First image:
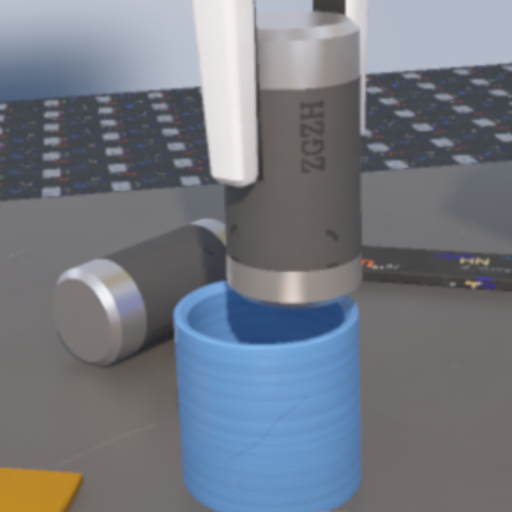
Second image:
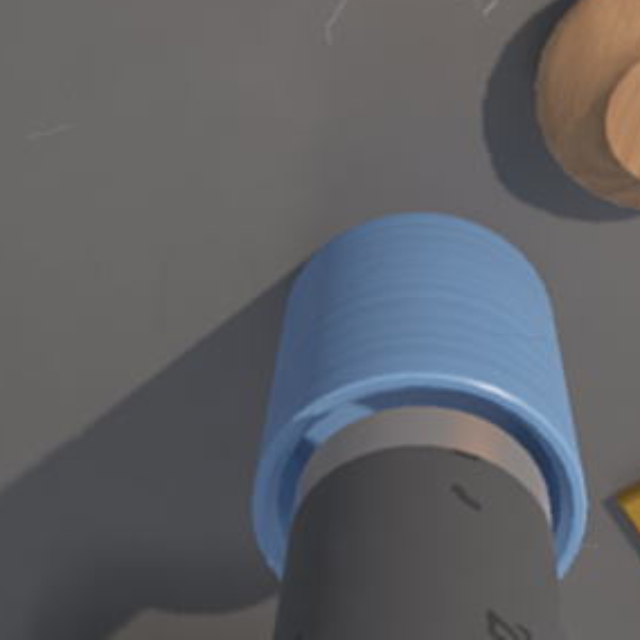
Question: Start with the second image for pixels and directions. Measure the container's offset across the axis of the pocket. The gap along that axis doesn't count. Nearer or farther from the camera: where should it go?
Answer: farther

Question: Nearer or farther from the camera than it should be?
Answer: nearer
